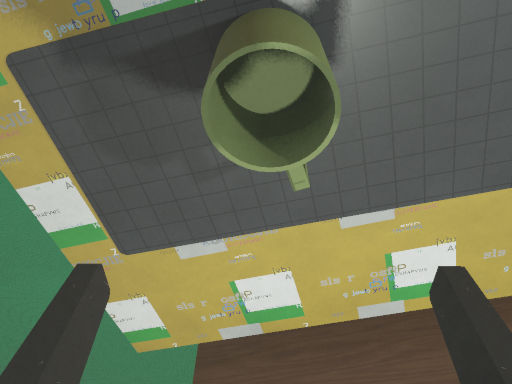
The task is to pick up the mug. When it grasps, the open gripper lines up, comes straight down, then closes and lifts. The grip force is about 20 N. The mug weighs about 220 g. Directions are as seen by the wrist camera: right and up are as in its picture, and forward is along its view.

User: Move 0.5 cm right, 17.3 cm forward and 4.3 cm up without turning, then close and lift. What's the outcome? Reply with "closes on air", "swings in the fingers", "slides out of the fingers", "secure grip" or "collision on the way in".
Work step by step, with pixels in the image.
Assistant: Open fingertips: (196, 172) and (340, 172)
Their height above the table: 4.9 cm
Way in: clear.
The fingers overlap it by 2.3 cm from their tips.
Width at the pads: 1.2 cm
Once gripped, the pads press on it head-on.
Weight: about 220 g
Center of mass: (272, 90), 5.9 cm horizontally from the middle of where it's gripped
The pads can hold that.
Answer: secure grip
